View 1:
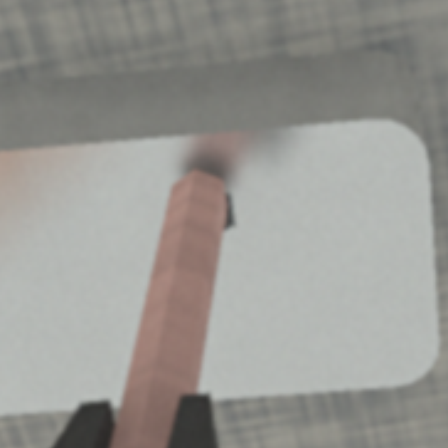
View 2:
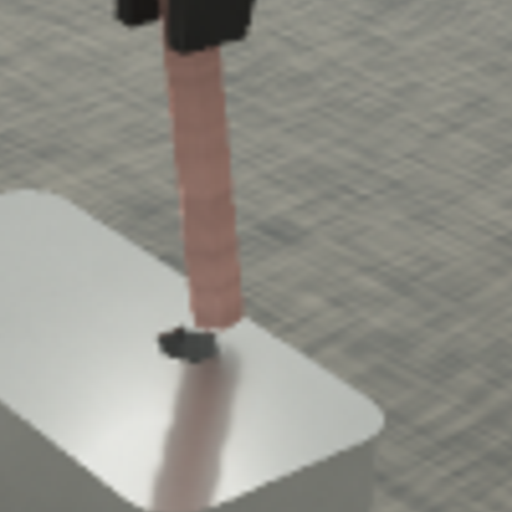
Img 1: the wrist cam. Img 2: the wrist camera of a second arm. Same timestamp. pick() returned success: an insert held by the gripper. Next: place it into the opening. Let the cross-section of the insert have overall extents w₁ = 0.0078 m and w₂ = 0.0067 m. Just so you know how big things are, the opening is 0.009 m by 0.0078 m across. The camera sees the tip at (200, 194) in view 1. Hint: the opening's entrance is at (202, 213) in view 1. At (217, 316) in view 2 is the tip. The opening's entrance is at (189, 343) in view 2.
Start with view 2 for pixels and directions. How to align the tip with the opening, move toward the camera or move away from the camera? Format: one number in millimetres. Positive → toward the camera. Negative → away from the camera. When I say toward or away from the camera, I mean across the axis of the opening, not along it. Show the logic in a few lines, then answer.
View 2: tip at (217, 316), opening at (189, 343)
View 1: tip at (200, 194), opening at (202, 213)
Let g be the gap along the axis, d the offset away from view 2's camera, and s the offset to the right in view 2
s ≈ 3.5 mm
In view 2 it looks 4.0 mm out along the axis: 0.85 g + 0.52 d = 4.0
In view 1 it looks -0.9 mm across the axis (right is positive): -0.94 d + 0.34 s = -0.9
Solving: g = 3.3 mm, d = 2.2 mm
=> 2.2

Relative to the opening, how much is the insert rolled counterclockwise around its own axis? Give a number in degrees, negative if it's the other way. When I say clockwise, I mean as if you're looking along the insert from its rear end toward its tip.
0

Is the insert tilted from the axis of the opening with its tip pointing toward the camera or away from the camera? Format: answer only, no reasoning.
away

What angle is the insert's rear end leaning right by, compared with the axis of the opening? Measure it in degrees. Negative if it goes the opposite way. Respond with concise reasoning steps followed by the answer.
Tip at (217, 316)
30 mm back along its center line: (199, 127)
If it were straight, that would be at (233, 116)
The difference has a component of 33.4 px left
At about 7.82 px/mm, that's 33.4 / 7.82 = 4.3 mm
Its rear end leans asin(4.3 / 30) = 8° that way, so its tip points right
=> -8

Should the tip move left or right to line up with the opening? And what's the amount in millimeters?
3.5 mm left

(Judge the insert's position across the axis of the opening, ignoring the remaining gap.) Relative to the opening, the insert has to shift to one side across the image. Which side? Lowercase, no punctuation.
left

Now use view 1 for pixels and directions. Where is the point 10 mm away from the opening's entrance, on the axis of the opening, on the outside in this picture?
(194, 244)

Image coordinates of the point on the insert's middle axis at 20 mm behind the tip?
(182, 285)

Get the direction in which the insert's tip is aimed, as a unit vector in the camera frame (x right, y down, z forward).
[0.02, -0.62, 0.79]

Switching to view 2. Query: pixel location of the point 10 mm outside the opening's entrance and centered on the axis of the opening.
(194, 280)

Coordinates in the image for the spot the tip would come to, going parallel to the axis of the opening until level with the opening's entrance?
(215, 337)

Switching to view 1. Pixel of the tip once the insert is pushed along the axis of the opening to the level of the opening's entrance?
(202, 184)

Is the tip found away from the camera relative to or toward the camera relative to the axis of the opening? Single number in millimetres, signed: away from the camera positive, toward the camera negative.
-4.0

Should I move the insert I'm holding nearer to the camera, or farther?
I should move it farther.

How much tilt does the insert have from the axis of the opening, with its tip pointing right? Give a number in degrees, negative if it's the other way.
-2

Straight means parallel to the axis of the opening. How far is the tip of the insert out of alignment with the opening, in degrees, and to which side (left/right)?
2 degrees, left
